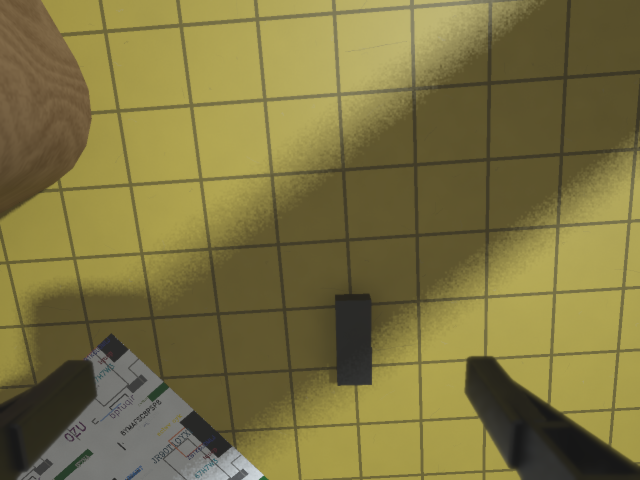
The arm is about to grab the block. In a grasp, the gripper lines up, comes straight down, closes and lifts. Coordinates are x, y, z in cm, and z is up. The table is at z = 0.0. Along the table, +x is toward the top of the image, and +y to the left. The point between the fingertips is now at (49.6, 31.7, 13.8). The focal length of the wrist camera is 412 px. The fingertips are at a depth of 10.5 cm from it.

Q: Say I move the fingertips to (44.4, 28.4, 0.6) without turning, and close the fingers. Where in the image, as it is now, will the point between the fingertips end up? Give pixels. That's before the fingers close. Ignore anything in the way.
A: (360, 339)

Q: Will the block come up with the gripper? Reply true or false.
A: true
